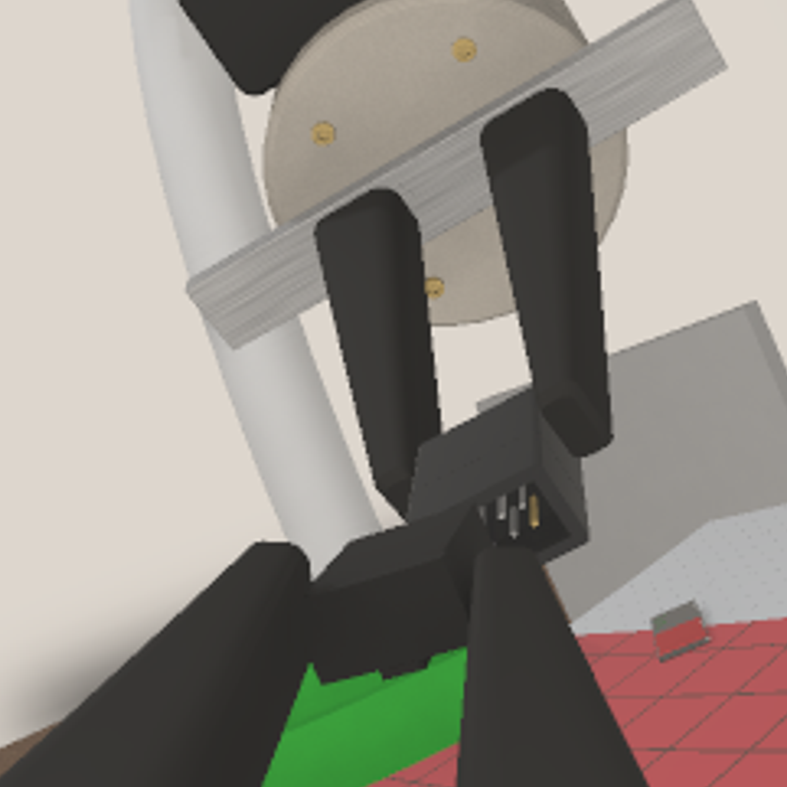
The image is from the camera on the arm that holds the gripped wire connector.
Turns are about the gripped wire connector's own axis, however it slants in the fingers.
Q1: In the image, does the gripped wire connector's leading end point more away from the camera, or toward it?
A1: away
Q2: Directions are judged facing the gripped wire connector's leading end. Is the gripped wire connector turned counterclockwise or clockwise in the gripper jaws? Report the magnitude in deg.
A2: clockwise, 21°
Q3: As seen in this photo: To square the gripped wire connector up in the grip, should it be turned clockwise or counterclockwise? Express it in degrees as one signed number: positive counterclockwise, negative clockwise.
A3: -21
